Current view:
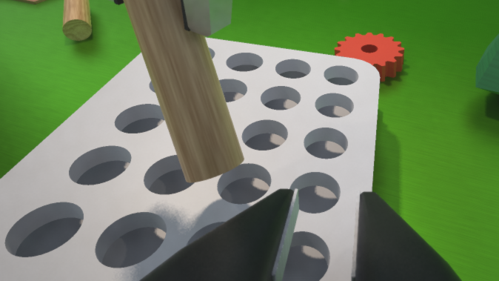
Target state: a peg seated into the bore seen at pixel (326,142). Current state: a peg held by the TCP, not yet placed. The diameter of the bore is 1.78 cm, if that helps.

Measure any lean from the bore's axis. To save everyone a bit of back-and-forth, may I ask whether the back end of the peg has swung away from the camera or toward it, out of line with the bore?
Away
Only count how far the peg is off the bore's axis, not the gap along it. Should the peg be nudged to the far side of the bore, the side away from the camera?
Yes
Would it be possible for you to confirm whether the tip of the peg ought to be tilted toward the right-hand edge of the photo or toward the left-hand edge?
It ought to be tilted toward the left-hand edge.
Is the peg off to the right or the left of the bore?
It's off to the left.
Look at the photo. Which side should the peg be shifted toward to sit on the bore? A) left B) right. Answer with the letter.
B
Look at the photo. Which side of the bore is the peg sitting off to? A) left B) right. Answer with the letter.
A
